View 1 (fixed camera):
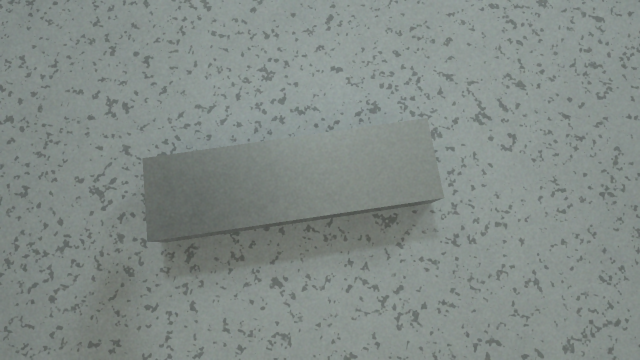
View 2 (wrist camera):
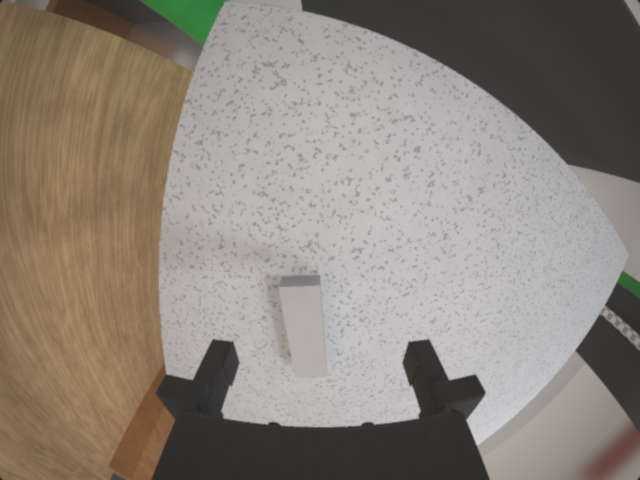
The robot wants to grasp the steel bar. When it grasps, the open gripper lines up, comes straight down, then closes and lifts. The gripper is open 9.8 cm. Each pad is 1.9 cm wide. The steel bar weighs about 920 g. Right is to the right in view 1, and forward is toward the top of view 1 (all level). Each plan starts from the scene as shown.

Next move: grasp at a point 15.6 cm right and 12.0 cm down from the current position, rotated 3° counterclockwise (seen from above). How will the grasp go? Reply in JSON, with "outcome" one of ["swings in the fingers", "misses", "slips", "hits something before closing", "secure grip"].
{"outcome": "swings in the fingers"}

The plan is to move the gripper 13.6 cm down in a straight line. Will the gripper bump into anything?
Yes
